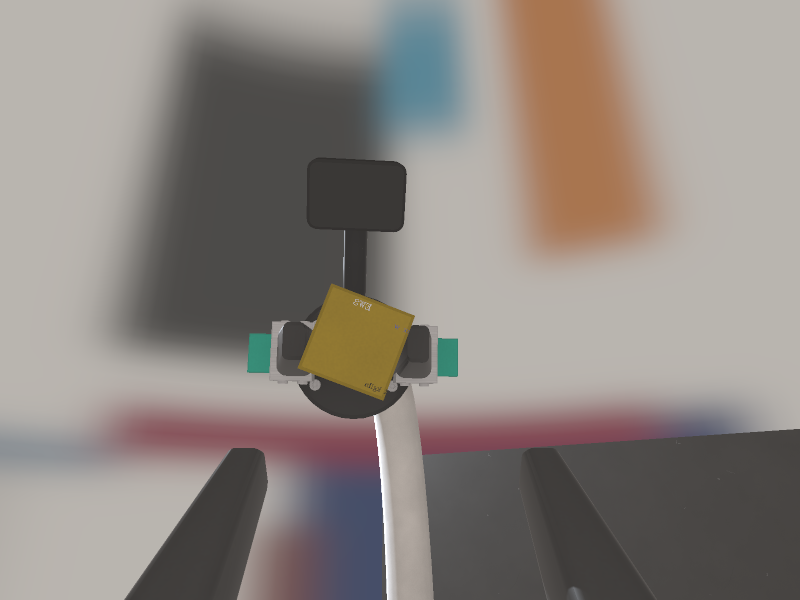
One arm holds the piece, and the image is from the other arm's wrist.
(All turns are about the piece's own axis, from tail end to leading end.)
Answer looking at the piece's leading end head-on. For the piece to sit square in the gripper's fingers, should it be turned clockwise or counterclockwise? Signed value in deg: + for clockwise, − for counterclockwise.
-20
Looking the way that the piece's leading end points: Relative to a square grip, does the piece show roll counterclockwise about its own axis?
Yes
